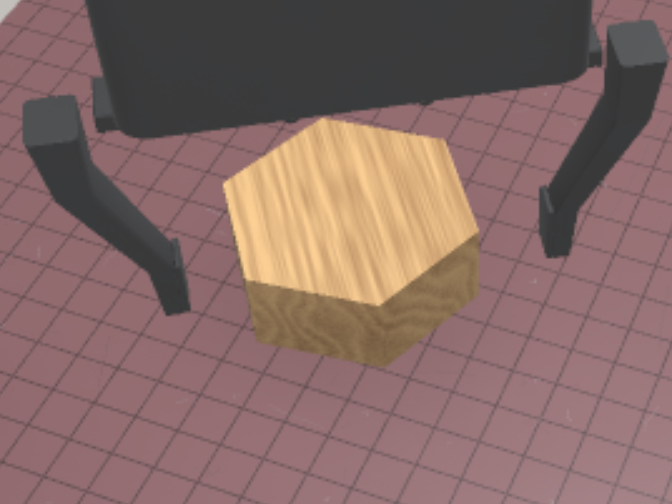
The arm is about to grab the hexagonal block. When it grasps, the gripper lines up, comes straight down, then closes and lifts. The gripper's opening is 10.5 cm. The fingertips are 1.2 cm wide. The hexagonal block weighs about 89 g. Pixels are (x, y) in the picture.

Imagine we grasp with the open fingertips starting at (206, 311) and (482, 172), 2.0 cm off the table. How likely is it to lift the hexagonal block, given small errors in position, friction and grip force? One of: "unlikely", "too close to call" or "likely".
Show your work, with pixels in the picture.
Way in: clear.
The fingers overlap it by 1.0 cm from their tips.
Width at the pads: 8.1 cm
Once gripped, the pads press on it about 10° from head-on.
Weight: about 89 g
Center of mass: (352, 239), 0.3 cm horizontally from the middle of where it's gripped
The pads can hold that.
Answer: likely
